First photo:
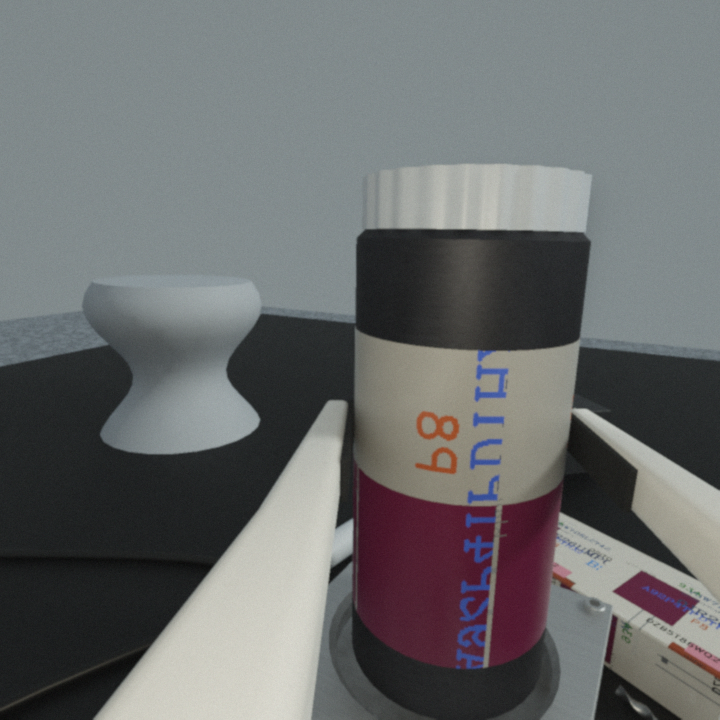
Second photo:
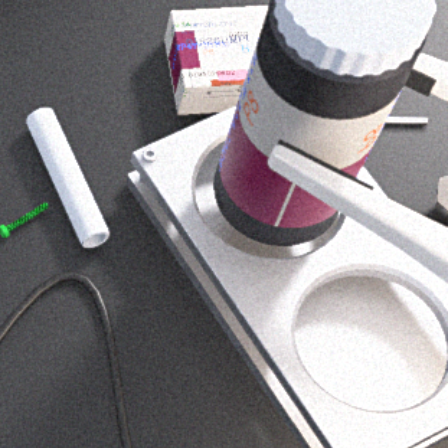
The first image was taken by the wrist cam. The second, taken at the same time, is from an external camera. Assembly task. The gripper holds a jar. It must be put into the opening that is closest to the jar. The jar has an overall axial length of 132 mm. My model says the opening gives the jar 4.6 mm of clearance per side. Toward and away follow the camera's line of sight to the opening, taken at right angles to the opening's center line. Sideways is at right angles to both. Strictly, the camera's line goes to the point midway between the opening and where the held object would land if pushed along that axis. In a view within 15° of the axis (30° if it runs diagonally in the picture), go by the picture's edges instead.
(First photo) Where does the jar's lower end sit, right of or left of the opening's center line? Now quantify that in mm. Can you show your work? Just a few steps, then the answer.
Bottom at x=443, y=642, opening at x=441, y=636
Gap along the axis ≈ 0.5 mm
Pushed straight in, it lands at x=443, y=643
Its miss has a component of 3.1 px right
Scale that way ≈ 3.37 px/mm
Offset = 3.1 / 3.37 = 0.9 mm
Answer: Right, 0.9 mm
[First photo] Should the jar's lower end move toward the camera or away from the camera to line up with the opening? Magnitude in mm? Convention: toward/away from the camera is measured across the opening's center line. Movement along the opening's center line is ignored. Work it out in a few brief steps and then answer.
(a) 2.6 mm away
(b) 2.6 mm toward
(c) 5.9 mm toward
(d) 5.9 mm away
The first photo: bottom at x=443, y=642, opening at x=441, y=636
The second photo: bottom at x=276, y=192, opening at x=270, y=190
Let g be the gap along the axis, d the offset away from the first photo's camera, and s the offset to the right in the first photo
s ≈ 0.9 mm
In the first photo it looks -1.4 mm out along the axis: 0.75 g + 0.66 d = -1.4
In the second photo it looks 2.8 mm across the axis (right is positive): -0.95 d + 0.33 s = 2.8
Solving: g = 0.5 mm, d = -2.6 mm
Answer: a
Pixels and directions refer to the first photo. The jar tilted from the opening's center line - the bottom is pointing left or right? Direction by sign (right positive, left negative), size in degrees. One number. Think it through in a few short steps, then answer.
Bottom at x=443, y=642
50 mm back along its center line: x=453, y=490
If it were straight, that would be at x=455, y=490
The difference has a component of 2.2 px left
At about 3.67 px/mm, that's 2.2 / 3.67 = 0.6 mm
Its back end leans asin(0.6 / 50) = 1° that way, so its bottom points right
Answer: 1
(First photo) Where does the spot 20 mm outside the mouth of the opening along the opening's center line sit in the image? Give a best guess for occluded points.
x=445, y=579
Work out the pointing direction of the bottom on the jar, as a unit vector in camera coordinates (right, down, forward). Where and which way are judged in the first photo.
[-0.02, 0.97, 0.23]
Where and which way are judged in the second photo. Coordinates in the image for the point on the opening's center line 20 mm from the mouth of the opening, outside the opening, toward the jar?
x=280, y=165
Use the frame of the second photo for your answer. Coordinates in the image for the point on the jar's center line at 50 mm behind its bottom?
x=303, y=127
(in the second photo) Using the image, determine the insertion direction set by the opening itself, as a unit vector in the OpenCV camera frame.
[-0.01, 0.42, 0.91]
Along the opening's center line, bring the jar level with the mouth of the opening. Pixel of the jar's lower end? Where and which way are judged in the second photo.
x=276, y=193
